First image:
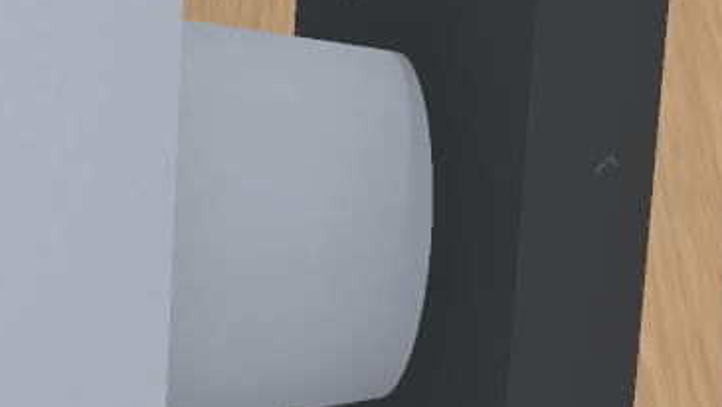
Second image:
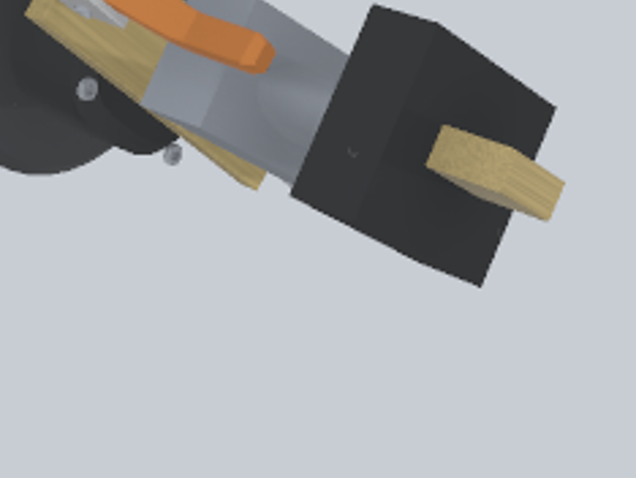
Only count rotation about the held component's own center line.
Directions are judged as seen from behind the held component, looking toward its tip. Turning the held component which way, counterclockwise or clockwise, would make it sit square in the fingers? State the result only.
counterclockwise

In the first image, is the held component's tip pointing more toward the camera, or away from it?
away
